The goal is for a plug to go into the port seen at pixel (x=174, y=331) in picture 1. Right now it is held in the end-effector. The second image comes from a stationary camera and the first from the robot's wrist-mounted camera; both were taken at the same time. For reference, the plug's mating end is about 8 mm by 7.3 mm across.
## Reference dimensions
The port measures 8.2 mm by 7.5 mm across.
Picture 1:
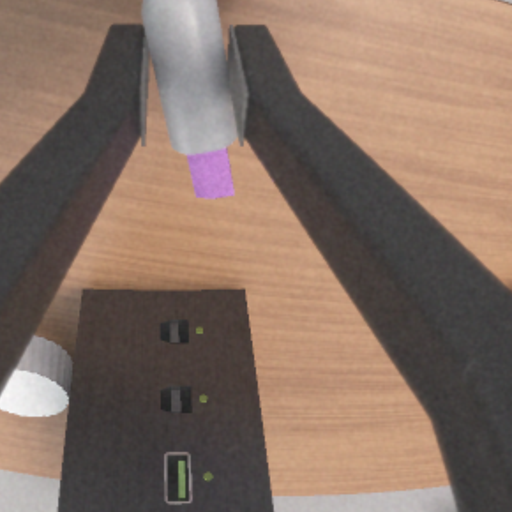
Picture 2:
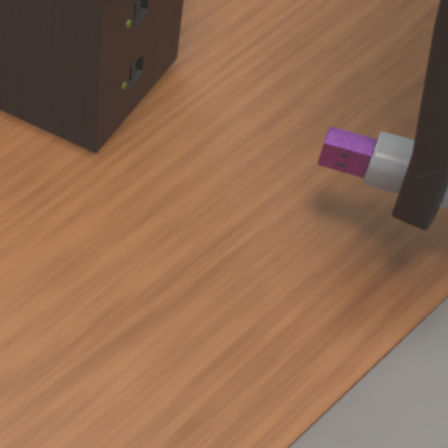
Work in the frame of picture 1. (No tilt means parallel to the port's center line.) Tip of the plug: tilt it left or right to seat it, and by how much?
Left by 11.1°
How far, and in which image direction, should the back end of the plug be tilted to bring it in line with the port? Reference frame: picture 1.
11.1° to the right
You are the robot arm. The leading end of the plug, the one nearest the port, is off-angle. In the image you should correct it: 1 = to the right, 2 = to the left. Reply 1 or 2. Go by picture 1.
2
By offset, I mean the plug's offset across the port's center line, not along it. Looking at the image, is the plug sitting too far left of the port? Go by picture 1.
No
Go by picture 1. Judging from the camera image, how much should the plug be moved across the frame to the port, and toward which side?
8 mm toward the left
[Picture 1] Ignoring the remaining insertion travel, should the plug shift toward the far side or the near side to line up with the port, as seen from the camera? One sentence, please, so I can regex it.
It should shift toward the far side.
